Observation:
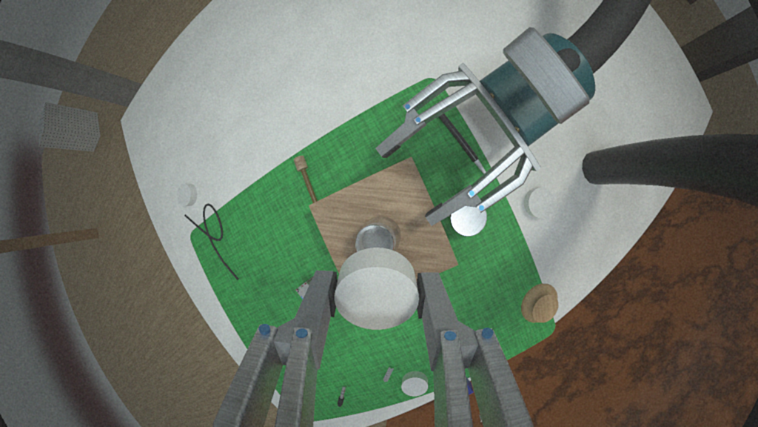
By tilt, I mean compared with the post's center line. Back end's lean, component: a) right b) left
a

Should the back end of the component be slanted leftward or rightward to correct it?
It should be slanted leftward.

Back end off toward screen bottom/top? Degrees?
Toward screen bottom, 19°

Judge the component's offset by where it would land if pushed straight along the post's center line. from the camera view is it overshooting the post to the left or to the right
to the right

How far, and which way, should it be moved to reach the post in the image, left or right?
16 mm left

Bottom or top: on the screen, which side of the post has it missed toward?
bottom
